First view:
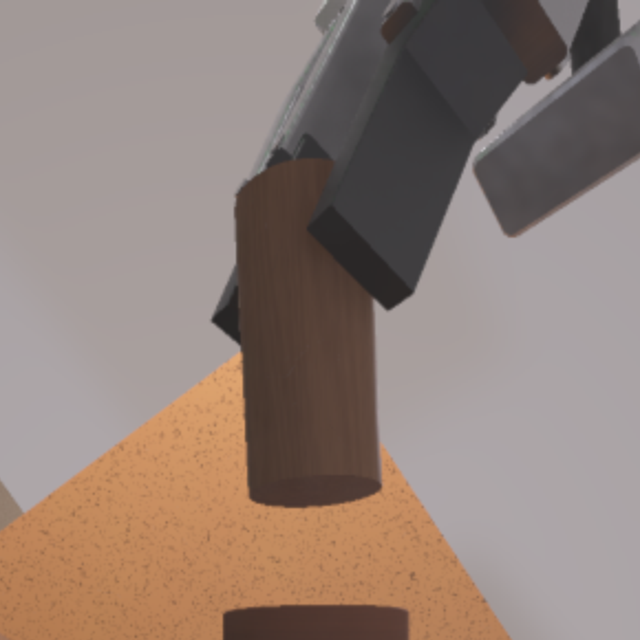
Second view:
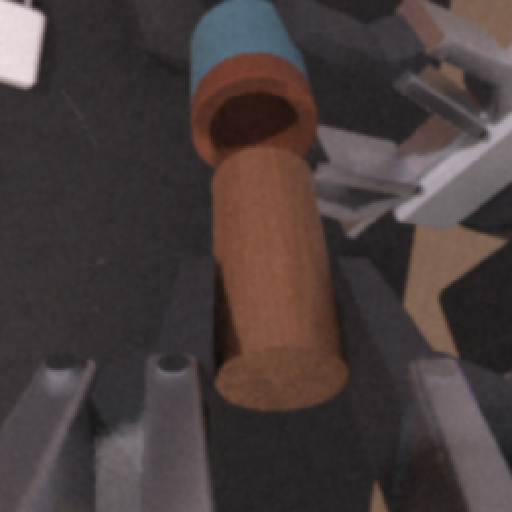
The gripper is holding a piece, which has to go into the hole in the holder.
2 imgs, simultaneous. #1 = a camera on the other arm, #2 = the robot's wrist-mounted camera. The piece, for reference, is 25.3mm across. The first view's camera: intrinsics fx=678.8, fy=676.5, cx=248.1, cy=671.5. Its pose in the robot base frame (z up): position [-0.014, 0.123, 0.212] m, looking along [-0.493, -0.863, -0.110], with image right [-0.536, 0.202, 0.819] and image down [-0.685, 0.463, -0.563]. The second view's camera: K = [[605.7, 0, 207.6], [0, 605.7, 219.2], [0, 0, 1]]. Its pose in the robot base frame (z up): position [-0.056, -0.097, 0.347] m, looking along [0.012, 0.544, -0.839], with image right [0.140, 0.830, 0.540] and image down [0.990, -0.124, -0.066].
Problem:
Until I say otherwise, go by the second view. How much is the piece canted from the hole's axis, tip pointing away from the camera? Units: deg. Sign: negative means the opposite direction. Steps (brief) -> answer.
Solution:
Tip at [262, 185]
50 mm back along its center line: [279, 363]
If it were straight, that would be at [285, 357]
The difference has a component of 5.2 px away from the camera
At about 2.77 px/mm, that's 5.2 / 2.77 = 1.9 mm
Its rear end leans asin(1.9 / 50) = 2° that way, so its tip points toward the camera
Final answer: -2
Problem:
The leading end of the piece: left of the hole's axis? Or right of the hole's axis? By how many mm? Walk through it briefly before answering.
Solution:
Tip at [262, 185], hole at [254, 130]
Gap along the axis ≈ 22.7 mm
Pushed straight in, it lands at [254, 130]
Its miss has a component of 0.2 px right
Scale that way ≈ 3.62 px/mm
Offset = 0.2 / 3.62 = 0.1 mm
Final answer: right, 0.1 mm
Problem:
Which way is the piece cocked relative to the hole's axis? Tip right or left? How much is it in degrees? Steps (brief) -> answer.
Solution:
Tip at [262, 185]
50 mm back along its center line: [279, 363]
If it were straight, that would be at [285, 357]
The difference has a component of 6.7 px left
At about 5.18 px/mm, that's 6.7 / 5.18 = 1.3 mm
Its rear end leans asin(1.3 / 50) = 1° that way, so its tip points right
Final answer: right, 1 deg
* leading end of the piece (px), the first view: [314, 492]
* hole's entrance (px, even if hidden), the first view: [314, 611]
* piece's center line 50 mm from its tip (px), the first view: [302, 227]
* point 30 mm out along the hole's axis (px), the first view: [314, 454]
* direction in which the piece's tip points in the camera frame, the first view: [0.05, 1.00, 0.02]
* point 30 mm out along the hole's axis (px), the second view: [264, 205]
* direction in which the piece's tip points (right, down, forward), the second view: [-0.01, -0.74, 0.68]
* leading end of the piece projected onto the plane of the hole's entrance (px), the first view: [315, 611]
